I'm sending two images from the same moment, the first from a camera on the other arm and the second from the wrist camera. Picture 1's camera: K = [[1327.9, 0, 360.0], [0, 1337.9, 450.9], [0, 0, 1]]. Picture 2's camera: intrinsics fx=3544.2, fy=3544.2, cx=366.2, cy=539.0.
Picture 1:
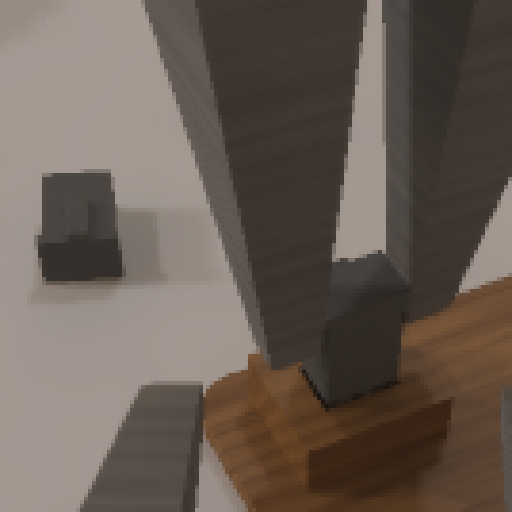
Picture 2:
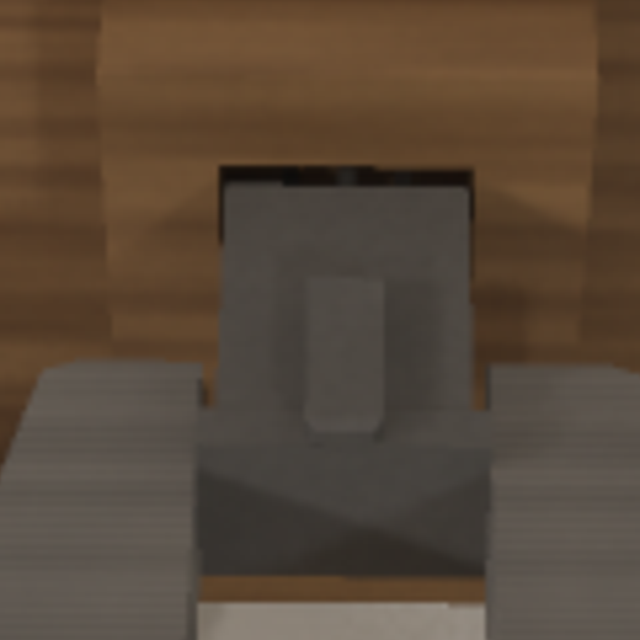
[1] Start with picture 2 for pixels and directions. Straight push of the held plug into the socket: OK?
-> Yes. It's lined up and straight, so slide it straight in.
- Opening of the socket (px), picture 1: (349, 376)
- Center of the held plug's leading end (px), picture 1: (349, 373)
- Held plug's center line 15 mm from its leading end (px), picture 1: (353, 291)
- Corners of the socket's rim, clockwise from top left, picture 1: (298, 368), (372, 342), (401, 383), (325, 411)
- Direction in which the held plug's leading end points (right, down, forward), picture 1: [-0.04, 0.62, 0.78]
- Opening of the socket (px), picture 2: (346, 235)
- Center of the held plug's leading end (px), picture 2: (346, 244)
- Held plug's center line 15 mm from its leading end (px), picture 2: (343, 493)
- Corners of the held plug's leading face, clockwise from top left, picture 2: (225, 180), (467, 182), (462, 307), (228, 304)
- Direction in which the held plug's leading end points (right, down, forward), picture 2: [0.00, -0.74, 0.67]
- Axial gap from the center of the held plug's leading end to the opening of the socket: 0.6 mm
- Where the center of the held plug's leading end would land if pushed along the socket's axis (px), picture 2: (346, 235)
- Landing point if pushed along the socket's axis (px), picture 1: (349, 376)
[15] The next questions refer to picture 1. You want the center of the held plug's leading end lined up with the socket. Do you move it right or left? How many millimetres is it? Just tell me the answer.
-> 0.0 mm
